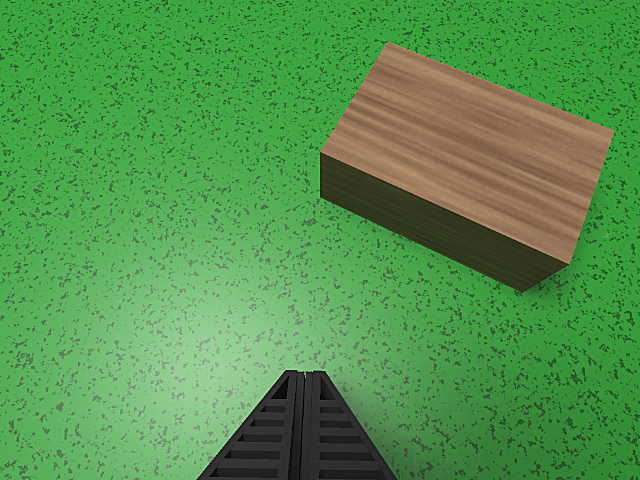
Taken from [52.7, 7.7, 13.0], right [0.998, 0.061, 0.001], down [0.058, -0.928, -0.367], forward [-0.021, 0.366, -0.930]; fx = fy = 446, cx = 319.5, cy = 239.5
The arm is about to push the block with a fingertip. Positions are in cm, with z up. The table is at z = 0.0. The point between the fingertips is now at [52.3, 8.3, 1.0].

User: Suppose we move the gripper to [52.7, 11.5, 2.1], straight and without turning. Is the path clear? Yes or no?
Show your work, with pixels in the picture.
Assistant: Path of the gripper's tip: [305, 388] to [331, 258]
Height above the table: 1.0 cm to 2.1 cm
Nothing is in the way.
Answer: Yes
